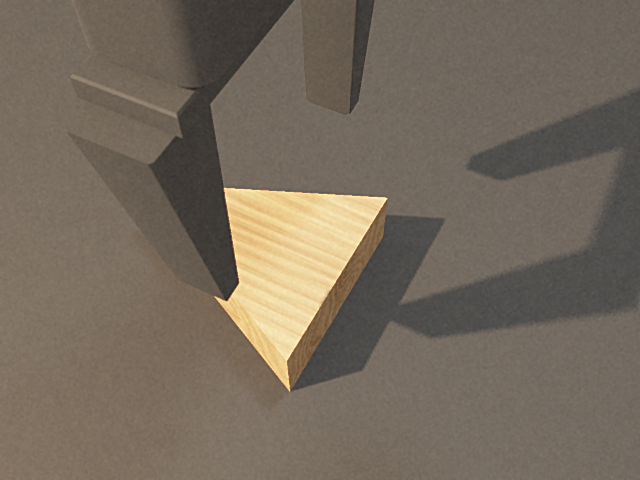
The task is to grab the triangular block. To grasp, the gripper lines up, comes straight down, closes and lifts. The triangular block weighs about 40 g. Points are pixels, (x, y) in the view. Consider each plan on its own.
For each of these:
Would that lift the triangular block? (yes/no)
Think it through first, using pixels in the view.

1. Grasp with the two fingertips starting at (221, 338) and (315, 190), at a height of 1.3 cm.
Way in: clear.
The fingers overlap it by 1.1 cm from their tips.
Width at the pads: 5.2 cm
Once gripped, the pads press on it about 25° from head-on.
Weight: about 40 g
Center of mass: (272, 260), 0.1 cm horizontally from the middle of where it's gripped
The pads can hold that.
Answer: yes

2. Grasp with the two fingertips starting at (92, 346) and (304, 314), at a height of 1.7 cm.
Way in: a finger hits the triangular block at (301, 287).
Answer: no

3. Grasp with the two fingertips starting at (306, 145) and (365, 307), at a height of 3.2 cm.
Way in: clear.
Between the pads: nothing. They close 0.8 cm short of it.
Answer: no

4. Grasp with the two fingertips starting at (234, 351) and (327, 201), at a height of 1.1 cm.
Way in: clear.
The fingers overlap it by 1.3 cm from their tips.
Width at the pads: 5.7 cm
Once gripped, the pads press on it about 25° from head-on.
Weight: about 40 g
Center of mass: (272, 260), 0.6 cm horizontally from the middle of where it's gripped
The pads can hold that.
Answer: yes

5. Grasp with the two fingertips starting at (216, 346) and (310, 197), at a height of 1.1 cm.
Way in: clear.
The fingers overlap it by 1.3 cm from their tips.
Width at the pads: 5.2 cm
Once gripped, the pads press on it about 25° from head-on.
Weight: about 40 g
Center of mass: (272, 260), 0.1 cm horizontally from the middle of where it's gripped
The pads can hold that.
Answer: yes
